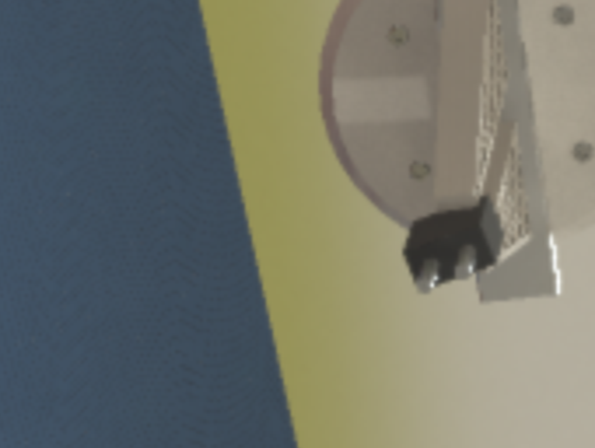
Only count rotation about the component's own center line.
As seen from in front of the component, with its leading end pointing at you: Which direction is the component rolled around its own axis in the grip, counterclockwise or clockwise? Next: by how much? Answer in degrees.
14° counterclockwise
